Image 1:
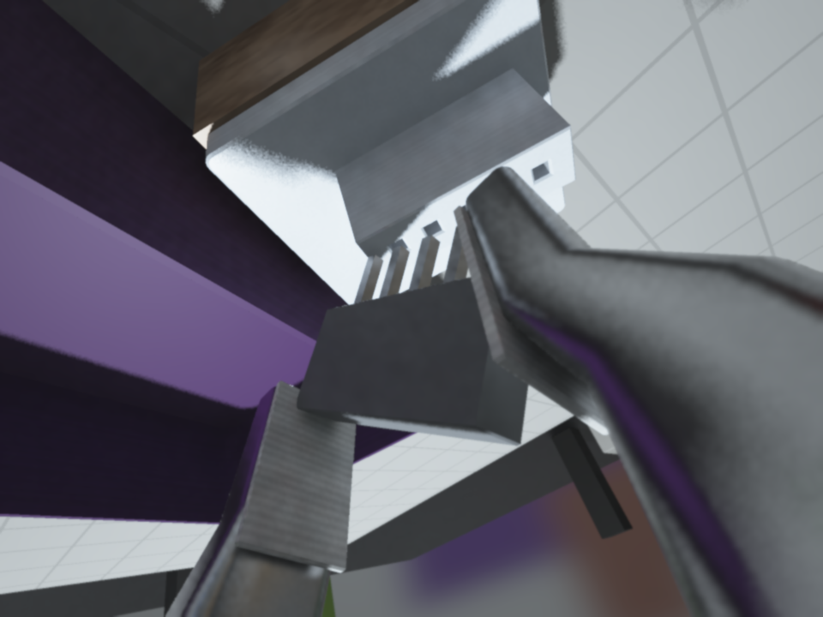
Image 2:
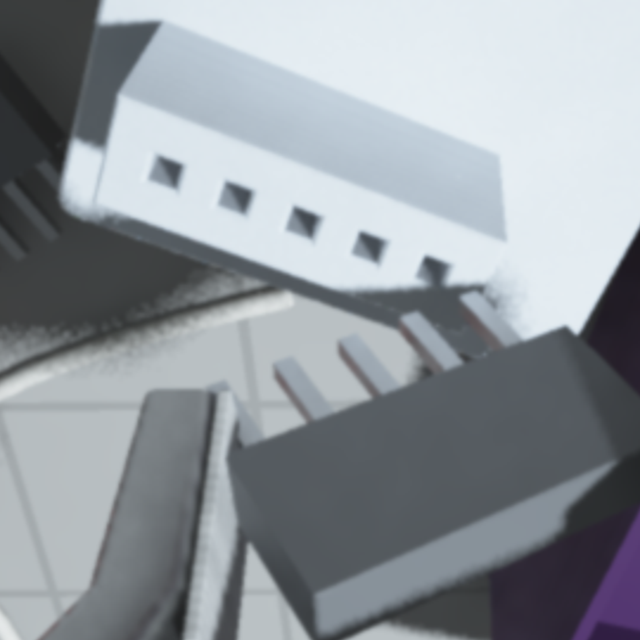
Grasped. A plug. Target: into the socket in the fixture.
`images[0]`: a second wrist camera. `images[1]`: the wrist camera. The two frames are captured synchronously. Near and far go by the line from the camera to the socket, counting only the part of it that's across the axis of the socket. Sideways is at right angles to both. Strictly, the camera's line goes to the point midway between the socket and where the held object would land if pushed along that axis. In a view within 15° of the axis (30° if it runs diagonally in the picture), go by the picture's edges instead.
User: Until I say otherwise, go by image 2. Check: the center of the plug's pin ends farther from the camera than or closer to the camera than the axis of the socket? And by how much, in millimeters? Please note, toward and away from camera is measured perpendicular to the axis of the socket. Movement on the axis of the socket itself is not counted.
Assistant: 8.7 mm farther

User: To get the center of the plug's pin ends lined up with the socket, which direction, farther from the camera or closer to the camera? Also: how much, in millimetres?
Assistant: 8.7 mm closer

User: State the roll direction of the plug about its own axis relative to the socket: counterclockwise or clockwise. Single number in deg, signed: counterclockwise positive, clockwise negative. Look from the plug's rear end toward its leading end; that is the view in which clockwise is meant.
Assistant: +23

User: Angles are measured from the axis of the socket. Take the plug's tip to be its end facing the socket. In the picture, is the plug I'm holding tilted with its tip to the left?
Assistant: Yes

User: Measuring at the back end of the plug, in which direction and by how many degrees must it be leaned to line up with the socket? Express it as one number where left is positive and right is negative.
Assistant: +33°

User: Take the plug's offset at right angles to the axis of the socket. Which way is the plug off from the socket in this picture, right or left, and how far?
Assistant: Right, 7.4 mm

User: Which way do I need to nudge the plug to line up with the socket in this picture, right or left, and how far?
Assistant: Left, 7.4 mm

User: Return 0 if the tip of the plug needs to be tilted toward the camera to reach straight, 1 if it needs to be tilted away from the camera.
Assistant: 1
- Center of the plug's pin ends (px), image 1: (431,240)
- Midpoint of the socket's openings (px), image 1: (468,211)
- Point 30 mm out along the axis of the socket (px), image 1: (535,327)
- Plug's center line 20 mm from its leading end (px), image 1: (404,344)
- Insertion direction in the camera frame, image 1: [-0.27, -0.76, 0.59]
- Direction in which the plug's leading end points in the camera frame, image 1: [0.23, -0.90, 0.37]
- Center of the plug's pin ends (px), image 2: (347,344)
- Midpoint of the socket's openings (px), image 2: (301,224)
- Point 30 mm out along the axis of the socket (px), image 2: (269,370)
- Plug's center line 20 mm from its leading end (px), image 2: (438,456)
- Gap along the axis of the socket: 9.3 mm
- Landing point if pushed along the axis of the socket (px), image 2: (353,302)
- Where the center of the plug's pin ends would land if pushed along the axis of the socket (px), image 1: (416,208)
